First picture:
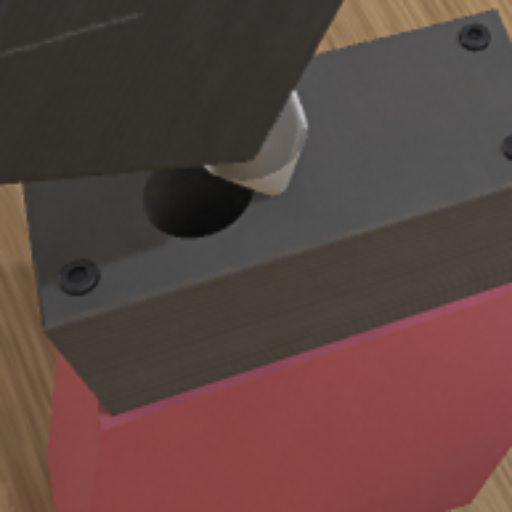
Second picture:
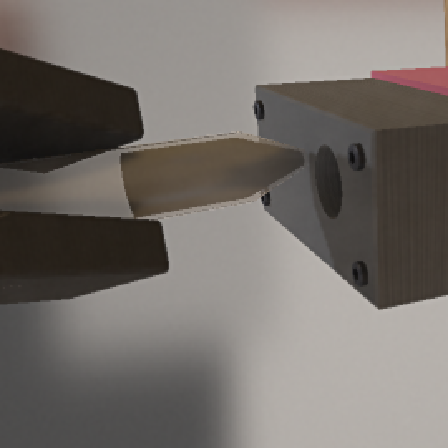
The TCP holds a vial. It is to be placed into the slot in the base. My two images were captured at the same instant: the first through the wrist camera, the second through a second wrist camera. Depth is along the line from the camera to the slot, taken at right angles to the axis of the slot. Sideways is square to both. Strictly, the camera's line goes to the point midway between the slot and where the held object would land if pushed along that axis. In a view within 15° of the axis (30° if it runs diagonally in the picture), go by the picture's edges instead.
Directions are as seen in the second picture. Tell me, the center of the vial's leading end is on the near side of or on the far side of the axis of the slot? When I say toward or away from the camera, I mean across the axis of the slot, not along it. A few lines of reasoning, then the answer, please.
The second picture: tip at [304, 157], slot at [328, 182]
The first picture: tip at [274, 184], slot at [199, 191]
Let g be the gap along the axis, d the offset away from the second picture's camera, and s the offset downward in the second picture
s ≈ -5.5 mm
In the second picture it looks 4.2 mm out along the axis: 0.94 g + 0.34 d + 0.01 s = 4.2
In the first picture it looks 9.5 mm across the axis (right is positive): 1.0 d - 0.1 s = 9.5
Solving: g = 1.3 mm, d = 9.0 mm
Final answer: far side

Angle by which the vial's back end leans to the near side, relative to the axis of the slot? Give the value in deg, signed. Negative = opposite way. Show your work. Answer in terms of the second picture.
If it were straight, the vial would be seen about 72° from end-on
It's seen about 69° from end-on
Its back end leans 72 - 69 = 3° to the near side, so its tip points to the far side
Final answer: 3

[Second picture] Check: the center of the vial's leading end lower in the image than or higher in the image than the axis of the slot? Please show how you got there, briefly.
Tip at [304, 157], slot at [328, 182]
Gap along the axis ≈ 1.3 mm
Pushed straight in, it lands at [310, 157]
Its miss has a component of 26.9 px toward the top of the picture
Scale that way ≈ 4.9 px/mm
Offset = 26.9 / 4.9 = 5.5 mm
Final answer: higher

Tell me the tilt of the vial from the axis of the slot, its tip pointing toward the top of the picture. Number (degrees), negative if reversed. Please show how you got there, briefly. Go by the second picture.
Tip at [304, 157]
50 mm back along its center line: [43, 199]
If it were straight, that would be at [40, 186]
The difference has a component of 13.6 px toward the bottom of the picture
At about 5.65 px/mm, that's 13.6 / 5.65 = 2.4 mm
Its back end leans asin(2.4 / 50) = 3° that way, so its tip points toward the top of the picture
Final answer: 3
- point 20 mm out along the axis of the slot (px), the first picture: [164, 113]
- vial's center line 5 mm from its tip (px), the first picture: [266, 166]
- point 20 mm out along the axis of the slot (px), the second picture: [228, 194]
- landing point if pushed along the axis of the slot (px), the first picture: [276, 188]

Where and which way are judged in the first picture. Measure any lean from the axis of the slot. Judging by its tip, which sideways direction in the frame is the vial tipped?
Right
